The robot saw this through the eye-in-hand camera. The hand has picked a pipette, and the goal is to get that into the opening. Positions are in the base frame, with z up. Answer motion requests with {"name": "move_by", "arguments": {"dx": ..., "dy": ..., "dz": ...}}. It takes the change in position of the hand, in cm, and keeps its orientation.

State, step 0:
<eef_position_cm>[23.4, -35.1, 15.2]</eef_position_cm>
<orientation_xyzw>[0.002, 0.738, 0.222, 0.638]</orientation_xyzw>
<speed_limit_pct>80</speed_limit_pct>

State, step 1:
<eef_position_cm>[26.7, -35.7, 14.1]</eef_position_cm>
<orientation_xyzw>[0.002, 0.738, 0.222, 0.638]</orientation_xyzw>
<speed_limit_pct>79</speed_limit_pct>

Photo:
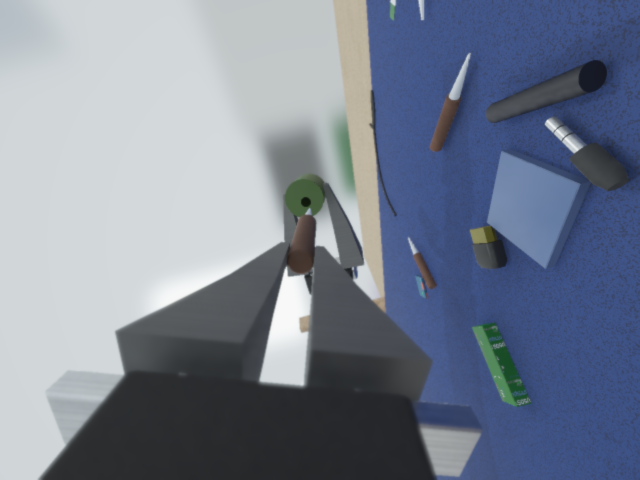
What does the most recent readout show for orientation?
[0.002, 0.738, 0.222, 0.638]
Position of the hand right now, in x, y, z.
[26.7, -35.7, 14.1]
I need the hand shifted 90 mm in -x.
{"name": "move_by", "arguments": {"dx": -9.0, "dy": 0.0, "dz": 0.0}}
